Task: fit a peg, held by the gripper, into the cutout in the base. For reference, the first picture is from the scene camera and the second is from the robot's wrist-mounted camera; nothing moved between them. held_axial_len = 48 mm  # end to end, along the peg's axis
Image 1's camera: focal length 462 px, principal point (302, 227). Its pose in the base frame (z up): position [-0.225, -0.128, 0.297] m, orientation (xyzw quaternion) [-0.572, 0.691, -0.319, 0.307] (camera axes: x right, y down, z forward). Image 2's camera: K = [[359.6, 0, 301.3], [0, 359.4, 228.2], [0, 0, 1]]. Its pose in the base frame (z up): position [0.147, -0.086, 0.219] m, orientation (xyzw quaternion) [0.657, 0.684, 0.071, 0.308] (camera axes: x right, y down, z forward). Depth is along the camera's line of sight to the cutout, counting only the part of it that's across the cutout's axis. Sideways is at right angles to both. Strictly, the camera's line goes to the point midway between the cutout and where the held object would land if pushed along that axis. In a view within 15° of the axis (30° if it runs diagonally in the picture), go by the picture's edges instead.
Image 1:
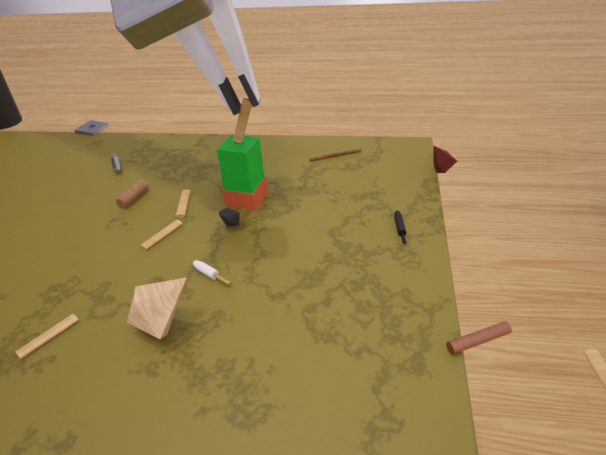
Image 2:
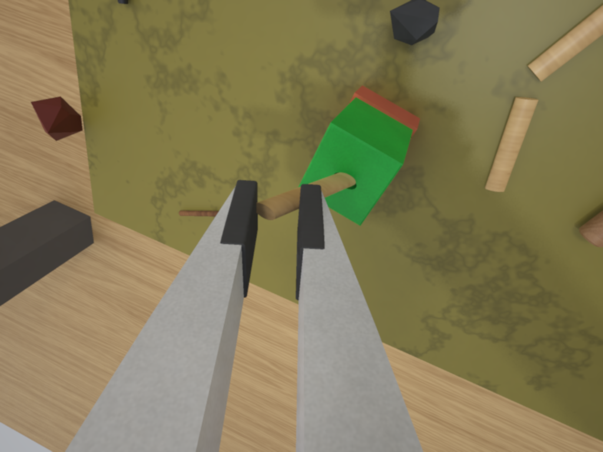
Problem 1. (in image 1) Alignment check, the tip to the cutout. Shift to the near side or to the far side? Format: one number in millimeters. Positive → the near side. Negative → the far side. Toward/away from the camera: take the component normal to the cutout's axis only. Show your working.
Image 1: tip at (237, 141), cutout at (238, 142)
Image 2: tip at (345, 179), cutout at (344, 181)
Let g be the gap along the axis, d the offset away from image 1's camera, and s the offset to the right in image 1
s ≈ -0.8 mm
In image 1 it looks 0.9 mm out along the axis: 0.9 g + 0.44 d = 0.9
In image 2 it looks -0.9 mm out along the axis: 0.45 g + 0.78 d + 0.43 s = -0.9
Solving: g = 1.9 mm, d = -1.8 mm
Answer: -1.8
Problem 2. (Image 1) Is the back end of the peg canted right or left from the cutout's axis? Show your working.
Tip at (237, 141)
30 mm back along its center line: (243, 115)
If it were straight, that would be at (233, 113)
The difference has a component of 10.2 px right
At about 1.03 px/mm, that's 10.2 / 1.03 = 9.9 mm
Its back end leans asin(9.9 / 30) = 19° that way, so its tip points left
Answer: right
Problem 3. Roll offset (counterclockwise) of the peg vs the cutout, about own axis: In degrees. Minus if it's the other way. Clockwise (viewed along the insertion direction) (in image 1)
20
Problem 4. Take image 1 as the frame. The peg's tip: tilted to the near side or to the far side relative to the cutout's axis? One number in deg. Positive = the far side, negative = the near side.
9
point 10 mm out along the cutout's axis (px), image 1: (237, 133)
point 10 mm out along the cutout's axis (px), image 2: (338, 191)
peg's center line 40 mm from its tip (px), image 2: (280, 204)
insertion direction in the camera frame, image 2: [0.33, -0.50, 0.80]
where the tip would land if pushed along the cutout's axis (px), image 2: (346, 177)
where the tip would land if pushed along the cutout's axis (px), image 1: (237, 143)
